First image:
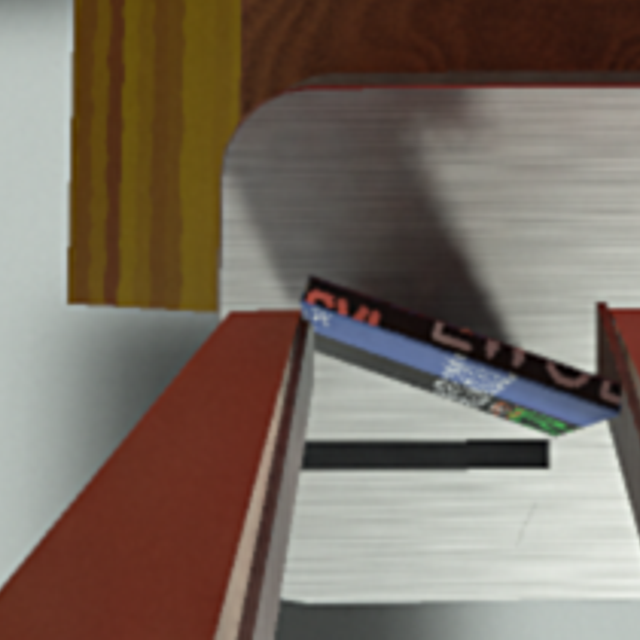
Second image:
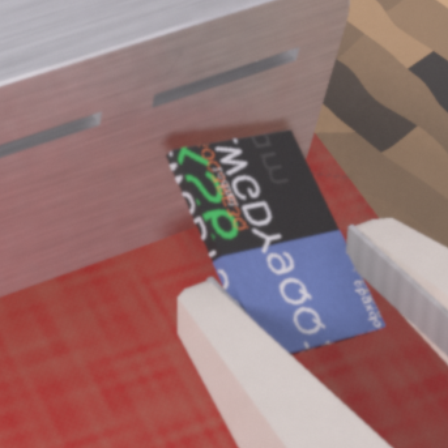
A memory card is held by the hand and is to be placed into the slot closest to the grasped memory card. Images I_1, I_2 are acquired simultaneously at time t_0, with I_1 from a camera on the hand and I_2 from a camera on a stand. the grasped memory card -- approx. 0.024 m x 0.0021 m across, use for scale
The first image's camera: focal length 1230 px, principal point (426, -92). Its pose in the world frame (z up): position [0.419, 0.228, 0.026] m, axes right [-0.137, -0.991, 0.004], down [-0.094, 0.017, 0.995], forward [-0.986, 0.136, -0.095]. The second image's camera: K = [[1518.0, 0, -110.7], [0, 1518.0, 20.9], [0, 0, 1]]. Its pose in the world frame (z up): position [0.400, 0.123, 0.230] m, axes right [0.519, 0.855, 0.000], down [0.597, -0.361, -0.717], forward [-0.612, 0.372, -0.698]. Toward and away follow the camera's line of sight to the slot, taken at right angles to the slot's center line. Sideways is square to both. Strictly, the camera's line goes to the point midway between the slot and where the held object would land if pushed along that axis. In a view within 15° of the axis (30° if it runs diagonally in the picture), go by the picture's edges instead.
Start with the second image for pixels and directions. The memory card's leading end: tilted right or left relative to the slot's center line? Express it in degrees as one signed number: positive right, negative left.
13
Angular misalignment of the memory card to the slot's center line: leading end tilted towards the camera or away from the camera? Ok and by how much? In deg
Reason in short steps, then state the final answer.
If it were straight, the memory card would be seen about 60° from end-on
It's seen about 76° from end-on
Its back end leans 76 - 60 = 16° away from the camera, so its leading end points towards the camera
Answer: towards, 16°
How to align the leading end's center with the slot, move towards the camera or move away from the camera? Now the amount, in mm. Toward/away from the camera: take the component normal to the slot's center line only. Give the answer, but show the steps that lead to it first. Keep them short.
The second image: leading end at (229, 141), slot at (226, 77)
The first image: leading end at (437, 382), slot at (424, 455)
Let g be the gap along the axis, d the offset away from the second image's camera, and s the offset to the right in the second image
s ≈ -5.5 mm
In the second image it looks 7.8 mm out along the axis: 0.84 g + 0.54 d + 0.01 s = 7.8
In the first image it looks -6.2 mm out along the axis: 0.32 g - 0.81 d + 0.5 s = -6.2
Solving: g = 5.3 mm, d = 6.3 mm
Answer: towards, 6.3 mm
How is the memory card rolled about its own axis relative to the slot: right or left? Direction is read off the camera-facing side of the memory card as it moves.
right
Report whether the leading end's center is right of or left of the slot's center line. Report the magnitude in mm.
left, 5.5 mm
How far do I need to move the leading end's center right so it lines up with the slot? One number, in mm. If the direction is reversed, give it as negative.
5.5
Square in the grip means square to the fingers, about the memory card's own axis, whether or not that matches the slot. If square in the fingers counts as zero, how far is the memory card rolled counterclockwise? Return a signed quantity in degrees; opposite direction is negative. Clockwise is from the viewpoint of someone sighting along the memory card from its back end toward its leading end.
-19
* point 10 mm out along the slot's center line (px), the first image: (425, 493)
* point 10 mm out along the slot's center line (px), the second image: (264, 123)
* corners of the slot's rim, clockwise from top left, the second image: (154, 94), (299, 46), (295, 60), (151, 108)
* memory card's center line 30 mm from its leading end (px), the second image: (317, 331)
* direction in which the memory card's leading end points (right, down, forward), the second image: [-0.33, -0.86, 0.39]
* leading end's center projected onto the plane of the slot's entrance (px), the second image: (211, 117)
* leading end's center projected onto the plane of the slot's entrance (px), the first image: (436, 367)
